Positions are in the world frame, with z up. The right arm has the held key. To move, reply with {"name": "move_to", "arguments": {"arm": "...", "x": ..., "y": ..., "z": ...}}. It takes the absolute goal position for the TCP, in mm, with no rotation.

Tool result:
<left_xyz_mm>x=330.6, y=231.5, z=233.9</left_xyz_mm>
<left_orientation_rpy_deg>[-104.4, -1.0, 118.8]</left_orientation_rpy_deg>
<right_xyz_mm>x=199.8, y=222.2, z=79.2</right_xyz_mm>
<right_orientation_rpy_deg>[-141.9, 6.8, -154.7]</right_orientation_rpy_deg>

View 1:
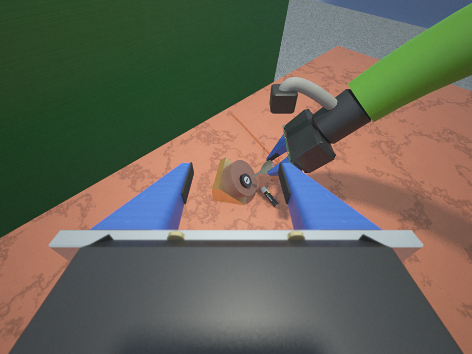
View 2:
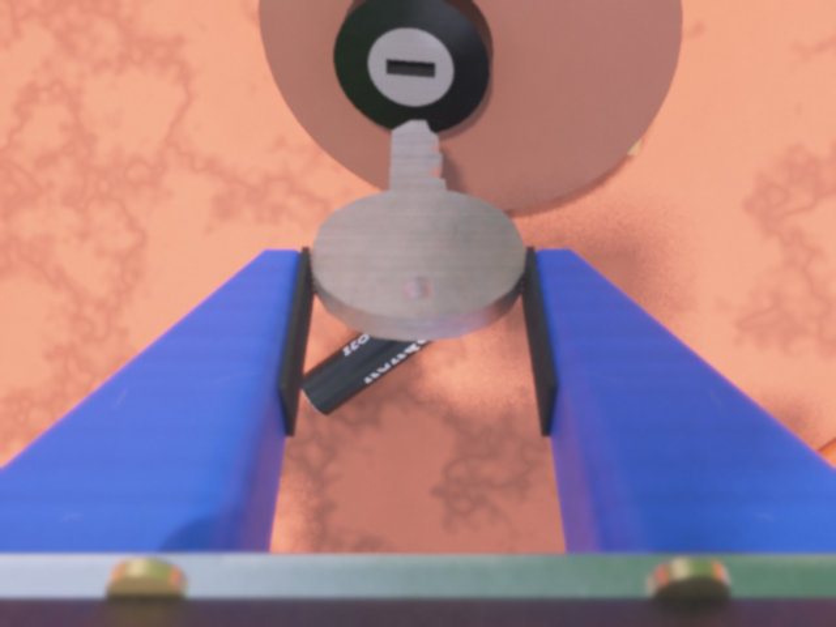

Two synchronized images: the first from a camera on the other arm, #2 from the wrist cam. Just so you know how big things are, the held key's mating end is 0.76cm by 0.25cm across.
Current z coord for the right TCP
79.2
